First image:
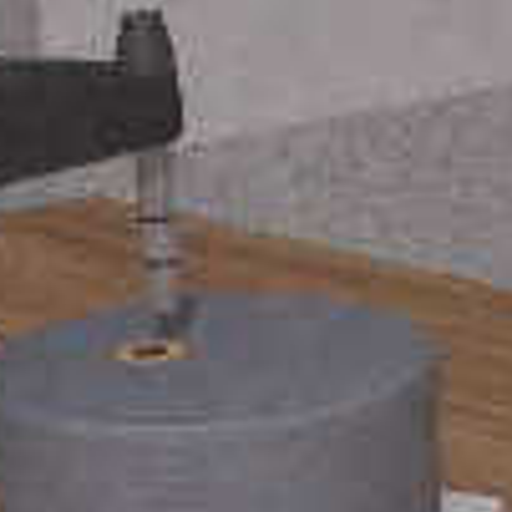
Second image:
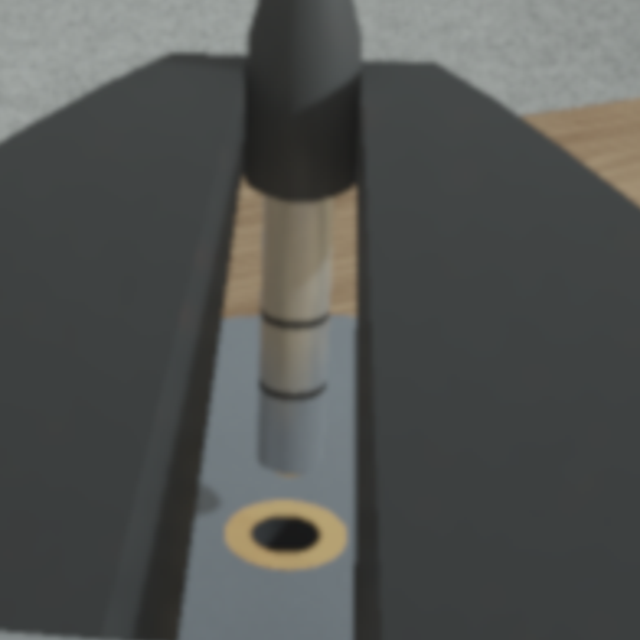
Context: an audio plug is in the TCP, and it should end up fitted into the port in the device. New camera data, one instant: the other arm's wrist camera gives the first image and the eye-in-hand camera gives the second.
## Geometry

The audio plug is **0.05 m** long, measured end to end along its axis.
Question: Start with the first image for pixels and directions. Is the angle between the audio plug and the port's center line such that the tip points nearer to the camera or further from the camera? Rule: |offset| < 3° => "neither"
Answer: neither
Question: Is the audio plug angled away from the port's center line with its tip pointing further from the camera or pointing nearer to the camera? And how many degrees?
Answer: 0°
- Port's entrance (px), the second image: (285, 534)
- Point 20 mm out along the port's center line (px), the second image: (292, 355)
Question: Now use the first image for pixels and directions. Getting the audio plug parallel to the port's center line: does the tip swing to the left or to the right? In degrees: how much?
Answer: 0°
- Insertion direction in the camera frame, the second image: [-0.04, 0.97, 0.23]
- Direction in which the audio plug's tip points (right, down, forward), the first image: [0.08, 0.95, 0.29]
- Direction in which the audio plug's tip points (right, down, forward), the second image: [-0.04, 0.97, 0.23]
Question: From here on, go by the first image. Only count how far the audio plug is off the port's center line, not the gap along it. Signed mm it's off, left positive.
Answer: -3 mm
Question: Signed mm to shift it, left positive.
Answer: 3 mm
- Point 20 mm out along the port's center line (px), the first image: (140, 236)
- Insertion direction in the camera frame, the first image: [0.08, 0.95, 0.29]
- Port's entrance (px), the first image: (149, 351)
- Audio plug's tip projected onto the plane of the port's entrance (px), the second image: (287, 516)
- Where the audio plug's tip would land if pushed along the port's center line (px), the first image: (167, 349)
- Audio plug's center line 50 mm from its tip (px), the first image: (141, 13)
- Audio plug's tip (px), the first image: (164, 314)
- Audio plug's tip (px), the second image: (289, 464)
